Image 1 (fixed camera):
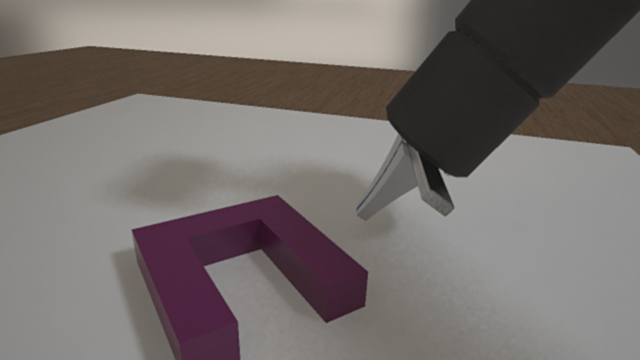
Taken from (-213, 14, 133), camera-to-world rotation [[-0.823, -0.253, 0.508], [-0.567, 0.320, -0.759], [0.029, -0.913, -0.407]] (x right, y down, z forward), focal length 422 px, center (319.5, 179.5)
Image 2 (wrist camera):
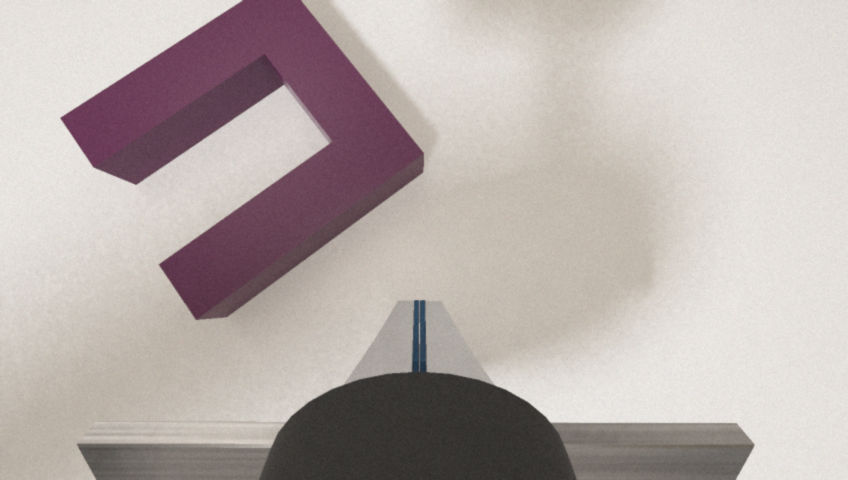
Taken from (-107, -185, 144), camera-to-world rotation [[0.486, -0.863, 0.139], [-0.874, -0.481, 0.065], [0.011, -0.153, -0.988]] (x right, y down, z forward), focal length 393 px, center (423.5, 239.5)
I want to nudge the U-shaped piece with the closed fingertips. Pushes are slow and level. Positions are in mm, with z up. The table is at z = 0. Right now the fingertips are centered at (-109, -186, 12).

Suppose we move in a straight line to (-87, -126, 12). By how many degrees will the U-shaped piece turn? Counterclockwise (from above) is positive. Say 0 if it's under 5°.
0

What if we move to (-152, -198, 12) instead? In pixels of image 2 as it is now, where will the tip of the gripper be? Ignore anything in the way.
(385, 451)

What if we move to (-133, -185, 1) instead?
(383, 368)

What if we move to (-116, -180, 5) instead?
(393, 319)

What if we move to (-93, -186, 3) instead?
(441, 267)
